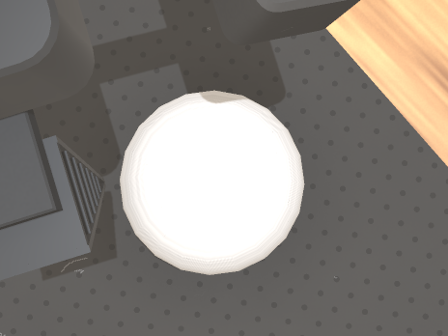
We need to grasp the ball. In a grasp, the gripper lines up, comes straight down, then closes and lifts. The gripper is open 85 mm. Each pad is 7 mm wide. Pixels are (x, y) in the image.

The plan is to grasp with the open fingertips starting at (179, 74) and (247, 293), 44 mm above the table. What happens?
It's held firmly, and lifts cleanly.
